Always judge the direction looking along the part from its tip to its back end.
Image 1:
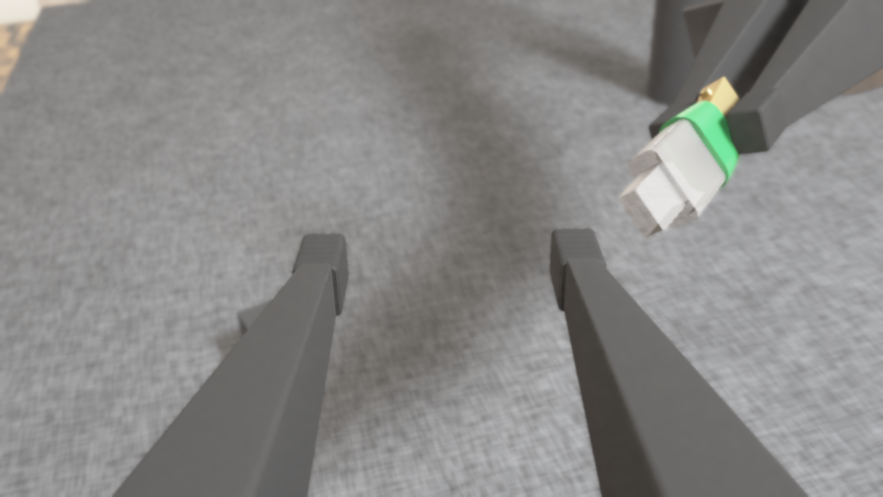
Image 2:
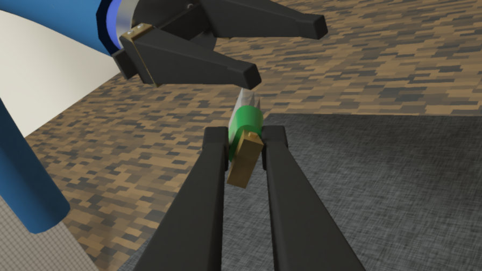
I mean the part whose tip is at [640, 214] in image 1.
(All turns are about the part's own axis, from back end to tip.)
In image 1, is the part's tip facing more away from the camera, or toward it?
Toward
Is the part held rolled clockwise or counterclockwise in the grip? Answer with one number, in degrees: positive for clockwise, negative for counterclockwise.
-20
